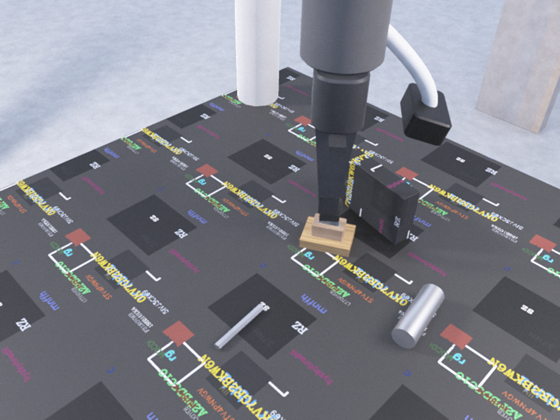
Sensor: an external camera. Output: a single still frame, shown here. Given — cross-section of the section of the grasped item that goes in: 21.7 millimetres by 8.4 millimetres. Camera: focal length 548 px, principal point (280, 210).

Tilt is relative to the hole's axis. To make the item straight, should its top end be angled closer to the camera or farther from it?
It should be angled farther from the camera.
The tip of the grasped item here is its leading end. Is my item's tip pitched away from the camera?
Yes.
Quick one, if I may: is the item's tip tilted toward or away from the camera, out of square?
Away
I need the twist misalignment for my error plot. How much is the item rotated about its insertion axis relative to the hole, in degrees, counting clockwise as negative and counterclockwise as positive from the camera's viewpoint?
12°
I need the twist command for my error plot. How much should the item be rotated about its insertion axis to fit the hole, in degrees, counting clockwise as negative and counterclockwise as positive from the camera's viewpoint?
-12°
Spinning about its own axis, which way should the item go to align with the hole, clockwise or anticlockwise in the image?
It should go clockwise.
